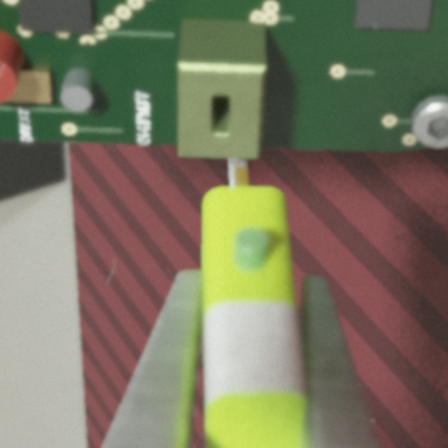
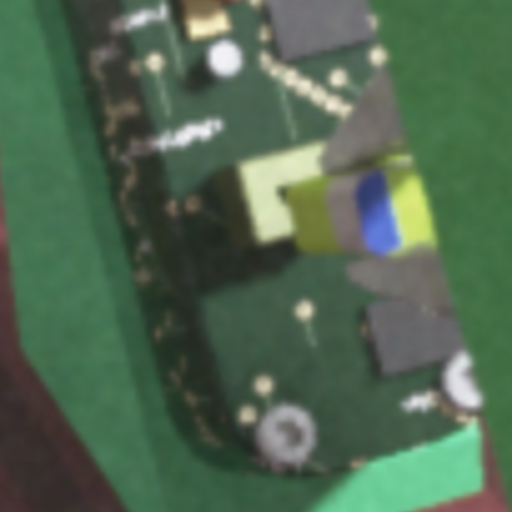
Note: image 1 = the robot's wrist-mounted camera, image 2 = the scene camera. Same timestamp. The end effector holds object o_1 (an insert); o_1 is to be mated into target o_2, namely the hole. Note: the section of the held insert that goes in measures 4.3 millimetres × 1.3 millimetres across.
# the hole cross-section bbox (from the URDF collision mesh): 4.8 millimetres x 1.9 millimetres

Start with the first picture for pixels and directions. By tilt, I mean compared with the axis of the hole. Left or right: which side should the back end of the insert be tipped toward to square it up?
Left
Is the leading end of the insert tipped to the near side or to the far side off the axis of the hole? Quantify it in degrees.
near side, 2°
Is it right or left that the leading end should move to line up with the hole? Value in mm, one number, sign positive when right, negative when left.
-2
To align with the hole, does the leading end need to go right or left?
left
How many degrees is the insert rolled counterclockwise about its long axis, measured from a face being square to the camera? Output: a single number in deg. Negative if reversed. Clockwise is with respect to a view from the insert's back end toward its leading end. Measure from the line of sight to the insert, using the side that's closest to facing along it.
-4
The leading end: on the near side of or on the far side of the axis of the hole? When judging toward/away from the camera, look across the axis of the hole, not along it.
far side
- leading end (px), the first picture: (240, 182)
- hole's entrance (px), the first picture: (220, 115)
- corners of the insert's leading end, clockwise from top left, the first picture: (234, 165), (248, 165), (246, 199), (232, 199)
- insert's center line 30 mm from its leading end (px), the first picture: (254, 441)
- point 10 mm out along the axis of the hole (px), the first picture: (218, 176)
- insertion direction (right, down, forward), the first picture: [-0.04, -0.60, 0.80]
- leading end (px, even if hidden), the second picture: (326, 206)
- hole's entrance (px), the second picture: (299, 190)
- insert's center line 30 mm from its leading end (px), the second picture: (421, 201)
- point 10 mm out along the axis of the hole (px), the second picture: (329, 183)
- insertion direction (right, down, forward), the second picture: [-0.32, 0.11, 0.94]
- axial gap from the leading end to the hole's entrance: 10 mm
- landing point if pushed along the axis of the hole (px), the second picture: (297, 212)
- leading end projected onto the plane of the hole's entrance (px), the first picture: (241, 122)
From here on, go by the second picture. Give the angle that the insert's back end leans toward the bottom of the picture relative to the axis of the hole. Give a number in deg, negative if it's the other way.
+3
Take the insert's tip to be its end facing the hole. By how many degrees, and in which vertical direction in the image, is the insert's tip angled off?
3° up
